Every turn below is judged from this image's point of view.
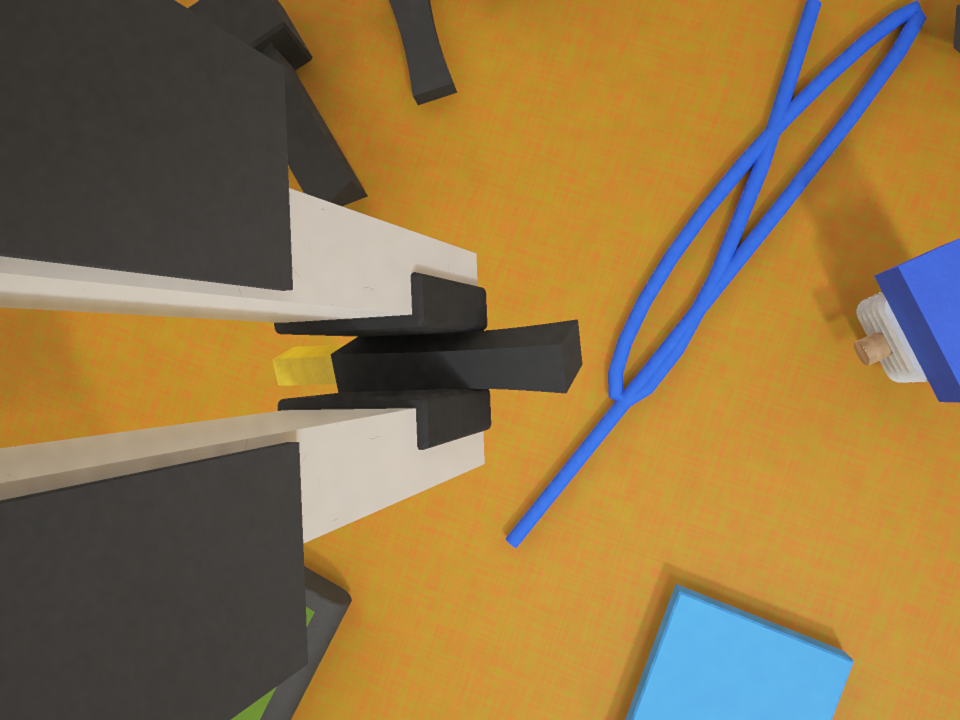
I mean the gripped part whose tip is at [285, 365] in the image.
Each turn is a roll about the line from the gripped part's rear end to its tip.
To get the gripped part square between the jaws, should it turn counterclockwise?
No

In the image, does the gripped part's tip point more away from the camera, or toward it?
Away

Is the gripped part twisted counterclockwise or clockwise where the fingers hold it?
Counterclockwise
